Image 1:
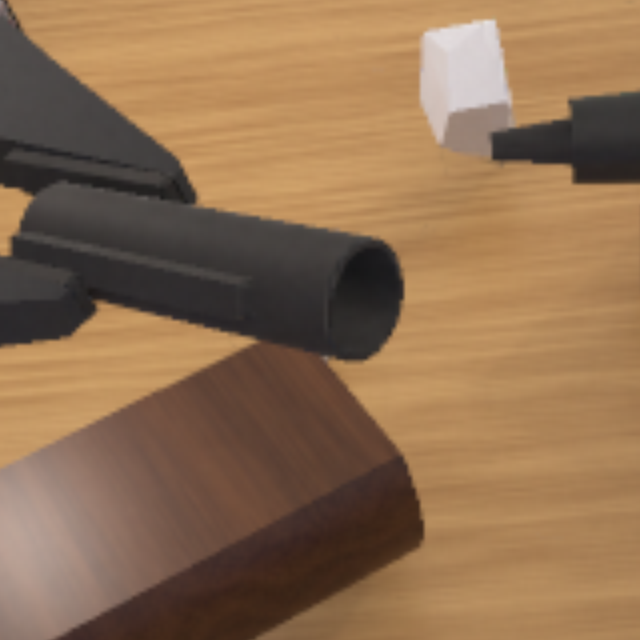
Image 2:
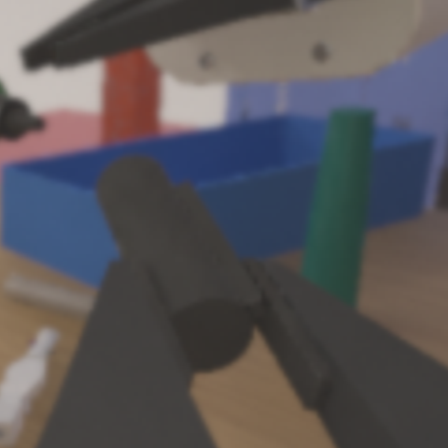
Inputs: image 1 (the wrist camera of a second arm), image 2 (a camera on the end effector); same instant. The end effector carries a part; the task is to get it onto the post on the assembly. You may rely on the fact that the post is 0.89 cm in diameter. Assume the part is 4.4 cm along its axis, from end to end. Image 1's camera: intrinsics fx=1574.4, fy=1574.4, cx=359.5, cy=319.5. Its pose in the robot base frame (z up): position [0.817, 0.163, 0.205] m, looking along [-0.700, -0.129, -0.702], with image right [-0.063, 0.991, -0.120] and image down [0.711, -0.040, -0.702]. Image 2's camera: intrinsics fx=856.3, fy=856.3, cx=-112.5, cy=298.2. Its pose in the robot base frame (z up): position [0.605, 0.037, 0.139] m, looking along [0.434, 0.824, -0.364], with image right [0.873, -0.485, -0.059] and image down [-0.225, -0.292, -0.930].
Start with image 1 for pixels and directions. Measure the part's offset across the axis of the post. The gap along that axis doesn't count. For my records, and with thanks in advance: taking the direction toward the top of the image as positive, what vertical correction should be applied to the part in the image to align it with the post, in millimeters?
+13.9 mm

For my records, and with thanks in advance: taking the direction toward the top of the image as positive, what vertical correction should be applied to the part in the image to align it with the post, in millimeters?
+13.9 mm

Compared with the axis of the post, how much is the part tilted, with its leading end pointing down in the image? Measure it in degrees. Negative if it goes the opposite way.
10

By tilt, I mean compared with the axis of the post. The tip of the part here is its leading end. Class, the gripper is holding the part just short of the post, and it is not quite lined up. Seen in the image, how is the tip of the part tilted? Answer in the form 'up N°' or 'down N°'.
down 10°

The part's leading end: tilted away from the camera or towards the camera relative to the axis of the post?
Towards

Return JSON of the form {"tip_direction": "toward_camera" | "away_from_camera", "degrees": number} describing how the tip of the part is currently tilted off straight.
{"tip_direction": "toward_camera", "degrees": 32}
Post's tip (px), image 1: (491, 146)
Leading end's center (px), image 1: (366, 300)
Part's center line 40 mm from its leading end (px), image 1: (84, 241)
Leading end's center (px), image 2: (130, 185)
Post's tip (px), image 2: (41, 124)
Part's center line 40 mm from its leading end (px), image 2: (197, 319)
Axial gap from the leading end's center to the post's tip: 0.0126 m
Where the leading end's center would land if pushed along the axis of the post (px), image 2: (80, 173)
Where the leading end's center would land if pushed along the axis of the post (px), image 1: (499, 294)
